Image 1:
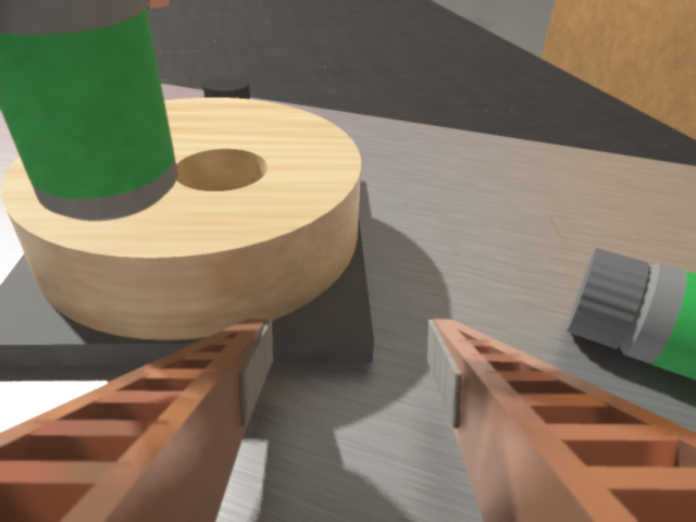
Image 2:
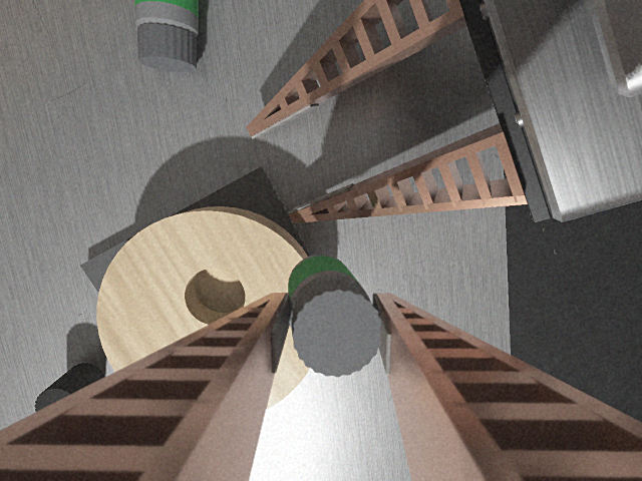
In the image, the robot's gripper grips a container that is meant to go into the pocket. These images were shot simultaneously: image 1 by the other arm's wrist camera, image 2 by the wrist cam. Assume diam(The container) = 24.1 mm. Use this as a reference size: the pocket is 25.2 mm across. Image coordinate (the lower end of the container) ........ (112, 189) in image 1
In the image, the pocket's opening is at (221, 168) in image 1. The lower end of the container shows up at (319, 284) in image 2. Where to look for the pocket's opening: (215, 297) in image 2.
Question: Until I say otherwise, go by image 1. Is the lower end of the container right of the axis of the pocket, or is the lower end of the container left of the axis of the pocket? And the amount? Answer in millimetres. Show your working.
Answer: Leading end at (112, 189), pocket at (221, 168)
Gap along the axis ≈ 17.5 mm
Pushed straight in, it lands at (132, 264)
Its miss has a component of 102.2 px left
Scale that way ≈ 4.38 px/mm
Offset = 102.2 / 4.38 = 23.3 mm
Final answer: 23.3 mm left
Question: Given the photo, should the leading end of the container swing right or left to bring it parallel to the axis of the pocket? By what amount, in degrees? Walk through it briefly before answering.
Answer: Leading end at (112, 189)
30 mm back along its center line: (61, 15)
If it were straight, that would be at (65, 12)
The difference has a component of 3.6 px left
At about 7.38 px/mm, that's 3.6 / 7.38 = 0.5 mm
Its tail end leans asin(0.5 / 30) = 1° that way, so its leading end points right
Final answer: 1 degree left
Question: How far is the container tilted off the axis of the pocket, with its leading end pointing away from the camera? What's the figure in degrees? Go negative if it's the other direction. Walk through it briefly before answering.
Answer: Leading end at (112, 189)
30 mm back along its center line: (61, 15)
If it were straight, that would be at (65, 12)
The difference has a component of 2.5 px closer to the camera
At about 1.59 px/mm, that's 2.5 / 1.59 = 1.6 mm
Its tail end leans asin(1.6 / 30) = 3° that way, so its leading end points farther from the camera
Final answer: 3
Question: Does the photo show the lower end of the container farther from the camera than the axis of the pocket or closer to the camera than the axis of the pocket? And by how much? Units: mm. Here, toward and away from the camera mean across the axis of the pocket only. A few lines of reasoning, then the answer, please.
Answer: Image 1: leading end at (112, 189), pocket at (221, 168)
Image 2: leading end at (319, 284), pocket at (215, 297)
Let g be the gap along the axis, d the offset away from image 1's camera, and s the offset to the right in image 1
s ≈ -23.3 mm
In image 1 it looks -2.2 mm out along the axis: 0.89 g + 0.45 d + 0.04 s = -2.2
In image 2 it looks -25.2 mm out along the axis: 0.36 g + 0.92 d - 0.14 s = -25.2
Solving: g = 17.7 mm, d = -37.9 mm
Final answer: 37.9 mm closer
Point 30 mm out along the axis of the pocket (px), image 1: (207, 53)
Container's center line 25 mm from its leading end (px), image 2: (326, 304)
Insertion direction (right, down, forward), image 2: [-0.05, -0.18, 0.98]
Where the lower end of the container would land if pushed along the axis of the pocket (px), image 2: (318, 273)
